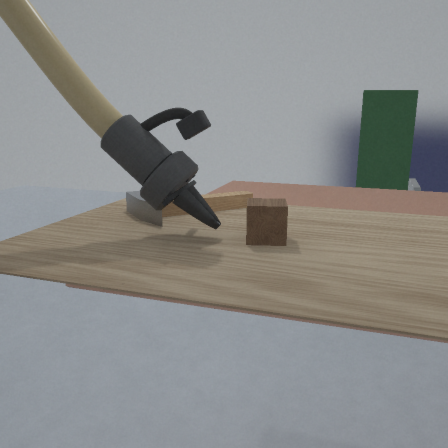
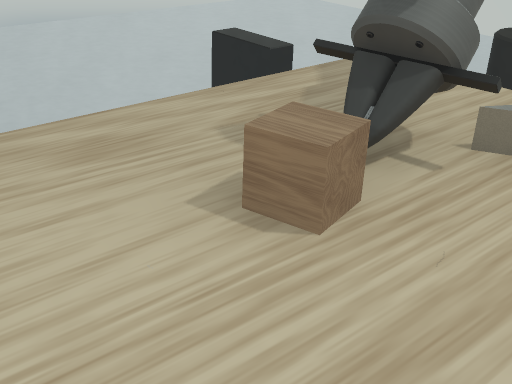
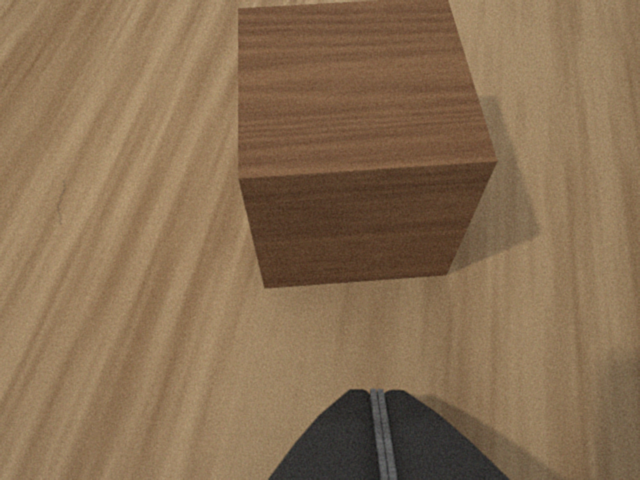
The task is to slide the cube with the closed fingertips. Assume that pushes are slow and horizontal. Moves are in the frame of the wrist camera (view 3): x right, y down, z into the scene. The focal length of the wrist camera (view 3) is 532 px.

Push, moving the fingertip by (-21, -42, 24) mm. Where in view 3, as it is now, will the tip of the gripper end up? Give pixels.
(282, 207)

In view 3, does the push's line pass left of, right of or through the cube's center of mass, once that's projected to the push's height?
Left of it

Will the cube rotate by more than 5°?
Yes

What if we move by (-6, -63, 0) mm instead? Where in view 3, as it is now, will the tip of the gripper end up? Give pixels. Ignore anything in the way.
(347, 98)

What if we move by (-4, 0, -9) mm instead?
(357, 417)
